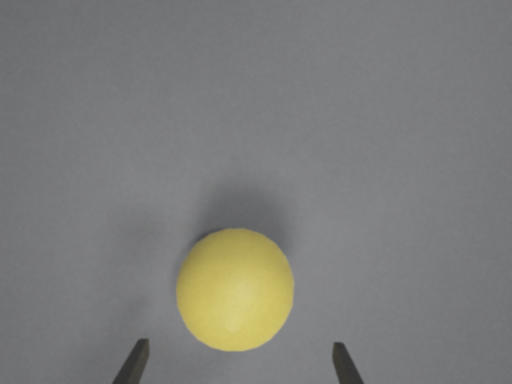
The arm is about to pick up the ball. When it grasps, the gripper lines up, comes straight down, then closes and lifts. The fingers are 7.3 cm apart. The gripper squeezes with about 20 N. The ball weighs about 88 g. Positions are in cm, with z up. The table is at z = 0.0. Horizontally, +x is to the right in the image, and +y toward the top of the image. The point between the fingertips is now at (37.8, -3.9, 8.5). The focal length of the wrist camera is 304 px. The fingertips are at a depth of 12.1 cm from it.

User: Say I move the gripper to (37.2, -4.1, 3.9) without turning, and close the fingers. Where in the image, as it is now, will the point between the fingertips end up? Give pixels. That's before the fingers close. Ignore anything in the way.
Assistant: (234, 286)

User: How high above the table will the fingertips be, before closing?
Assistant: 3.9 cm

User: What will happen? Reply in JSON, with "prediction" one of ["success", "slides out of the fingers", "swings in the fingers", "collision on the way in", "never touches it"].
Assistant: {"prediction": "success"}

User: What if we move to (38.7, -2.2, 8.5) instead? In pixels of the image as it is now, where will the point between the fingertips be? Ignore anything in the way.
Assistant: (265, 310)

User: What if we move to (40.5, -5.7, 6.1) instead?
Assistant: (300, 340)

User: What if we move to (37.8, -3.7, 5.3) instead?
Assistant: (244, 295)

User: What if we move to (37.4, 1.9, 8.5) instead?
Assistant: (228, 209)
